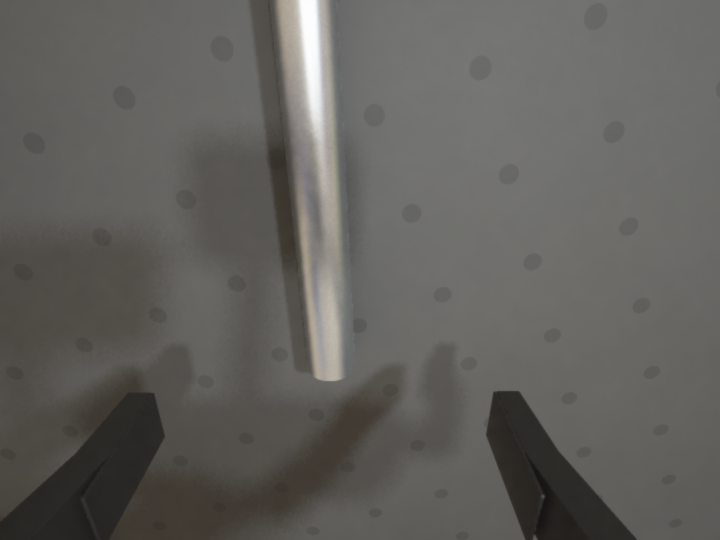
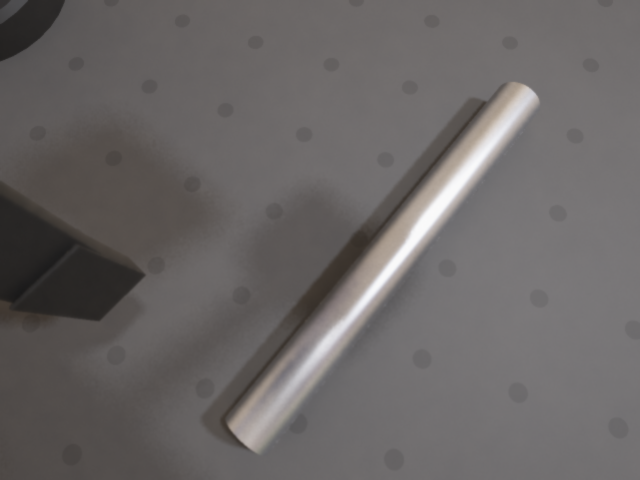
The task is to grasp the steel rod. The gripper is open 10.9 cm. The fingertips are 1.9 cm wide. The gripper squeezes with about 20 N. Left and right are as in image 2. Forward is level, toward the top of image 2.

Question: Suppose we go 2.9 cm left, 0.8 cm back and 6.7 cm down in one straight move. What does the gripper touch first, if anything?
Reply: The table
